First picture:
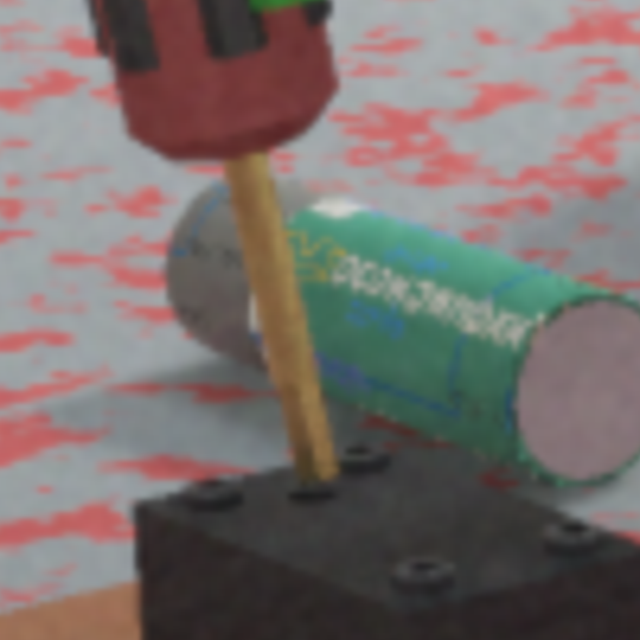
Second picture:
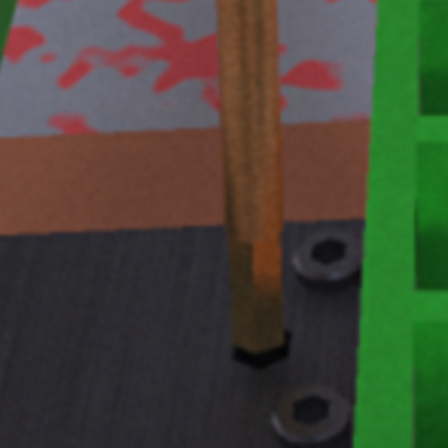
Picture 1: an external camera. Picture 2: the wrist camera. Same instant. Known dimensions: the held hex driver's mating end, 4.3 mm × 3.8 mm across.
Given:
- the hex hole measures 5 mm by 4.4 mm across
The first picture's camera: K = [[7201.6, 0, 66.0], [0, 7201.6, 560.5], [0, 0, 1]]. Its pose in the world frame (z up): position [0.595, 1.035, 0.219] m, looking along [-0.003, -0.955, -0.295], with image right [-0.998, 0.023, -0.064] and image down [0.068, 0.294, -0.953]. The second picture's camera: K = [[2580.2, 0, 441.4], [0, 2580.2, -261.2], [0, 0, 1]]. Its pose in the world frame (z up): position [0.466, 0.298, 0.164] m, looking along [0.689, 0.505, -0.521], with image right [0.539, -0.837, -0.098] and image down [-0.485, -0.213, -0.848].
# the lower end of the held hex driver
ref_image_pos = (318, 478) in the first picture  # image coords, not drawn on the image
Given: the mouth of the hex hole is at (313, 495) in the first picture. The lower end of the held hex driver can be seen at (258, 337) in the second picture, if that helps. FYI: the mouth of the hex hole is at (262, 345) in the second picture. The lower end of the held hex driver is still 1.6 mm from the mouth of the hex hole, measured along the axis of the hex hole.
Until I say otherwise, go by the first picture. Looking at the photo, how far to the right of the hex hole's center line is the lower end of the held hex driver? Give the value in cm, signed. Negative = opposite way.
0.1
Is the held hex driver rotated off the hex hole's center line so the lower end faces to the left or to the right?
Right
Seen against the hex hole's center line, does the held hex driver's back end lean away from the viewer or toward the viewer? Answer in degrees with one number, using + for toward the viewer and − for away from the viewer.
0
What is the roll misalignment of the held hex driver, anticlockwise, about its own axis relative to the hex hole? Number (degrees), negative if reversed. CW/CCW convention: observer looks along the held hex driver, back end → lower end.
3
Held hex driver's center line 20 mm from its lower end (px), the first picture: (271, 274)
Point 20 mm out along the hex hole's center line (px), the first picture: (301, 287)
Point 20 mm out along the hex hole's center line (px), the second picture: (224, 141)
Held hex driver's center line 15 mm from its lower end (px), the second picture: (252, 166)
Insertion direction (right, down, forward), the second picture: [0.10, 0.85, 0.52]
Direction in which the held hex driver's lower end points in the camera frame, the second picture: [0.00, 0.91, 0.41]
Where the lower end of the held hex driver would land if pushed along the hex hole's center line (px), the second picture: (261, 352)
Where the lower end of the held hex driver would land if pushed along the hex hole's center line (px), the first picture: (319, 494)
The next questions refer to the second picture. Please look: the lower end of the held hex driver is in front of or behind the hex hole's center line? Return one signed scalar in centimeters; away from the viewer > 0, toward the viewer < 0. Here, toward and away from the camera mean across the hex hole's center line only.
-0.1
